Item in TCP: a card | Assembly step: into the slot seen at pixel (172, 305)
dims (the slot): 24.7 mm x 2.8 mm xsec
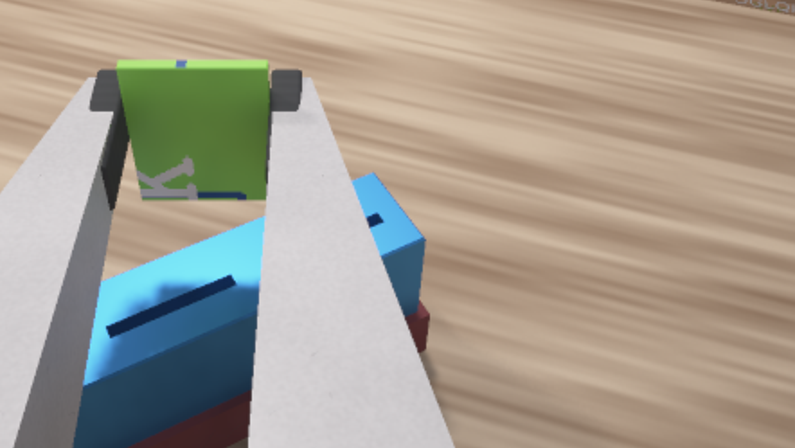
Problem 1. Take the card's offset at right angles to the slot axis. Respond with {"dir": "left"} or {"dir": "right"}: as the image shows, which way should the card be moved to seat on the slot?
{"dir": "left"}

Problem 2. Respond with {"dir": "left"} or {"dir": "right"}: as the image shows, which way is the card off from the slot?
{"dir": "right"}

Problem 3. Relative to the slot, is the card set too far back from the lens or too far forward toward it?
Too far back from the lens, 10.6 mm.

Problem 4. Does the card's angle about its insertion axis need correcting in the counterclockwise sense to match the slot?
Yes.

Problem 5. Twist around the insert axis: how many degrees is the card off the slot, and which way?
28°, clockwise
